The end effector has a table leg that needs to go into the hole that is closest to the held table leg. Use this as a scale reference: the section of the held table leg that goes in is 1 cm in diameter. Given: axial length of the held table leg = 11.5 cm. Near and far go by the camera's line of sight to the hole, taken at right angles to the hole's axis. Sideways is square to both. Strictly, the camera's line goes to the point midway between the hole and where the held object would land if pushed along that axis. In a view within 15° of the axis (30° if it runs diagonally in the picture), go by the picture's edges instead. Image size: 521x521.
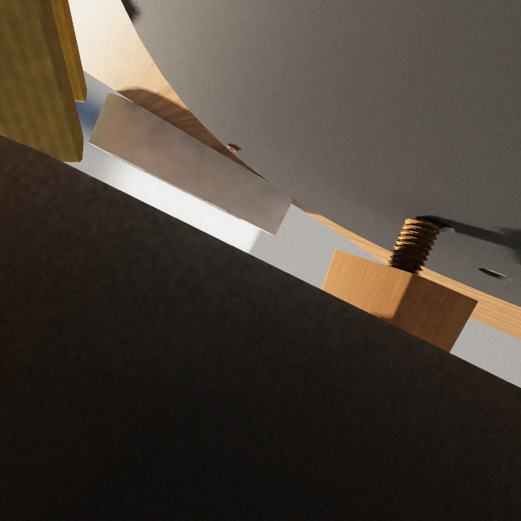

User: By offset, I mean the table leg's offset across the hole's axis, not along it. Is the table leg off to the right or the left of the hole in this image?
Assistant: The left
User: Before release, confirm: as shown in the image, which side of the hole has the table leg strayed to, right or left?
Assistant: Left
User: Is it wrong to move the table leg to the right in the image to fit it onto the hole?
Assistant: No
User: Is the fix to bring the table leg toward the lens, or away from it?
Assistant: Away from the lens, 3 mm.
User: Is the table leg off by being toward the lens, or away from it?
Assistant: Toward the lens, 3 mm.
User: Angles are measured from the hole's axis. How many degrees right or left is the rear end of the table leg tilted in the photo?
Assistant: 5° right.
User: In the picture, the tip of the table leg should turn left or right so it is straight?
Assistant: right
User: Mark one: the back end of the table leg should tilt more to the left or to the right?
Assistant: left
